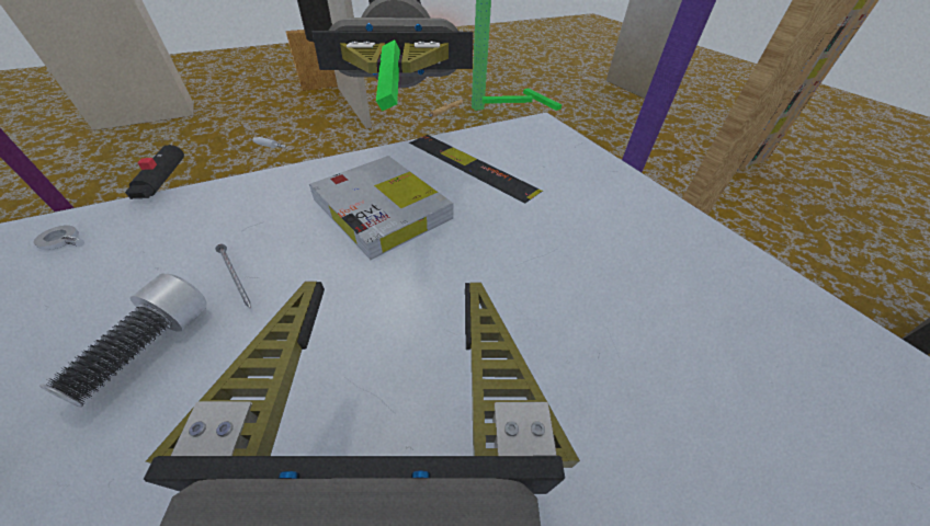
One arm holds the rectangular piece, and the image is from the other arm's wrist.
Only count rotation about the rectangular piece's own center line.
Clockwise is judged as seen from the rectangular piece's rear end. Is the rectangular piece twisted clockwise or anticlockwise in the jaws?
Clockwise
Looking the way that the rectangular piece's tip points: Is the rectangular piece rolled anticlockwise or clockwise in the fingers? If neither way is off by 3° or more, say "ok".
Clockwise
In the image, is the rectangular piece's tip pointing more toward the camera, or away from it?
Toward
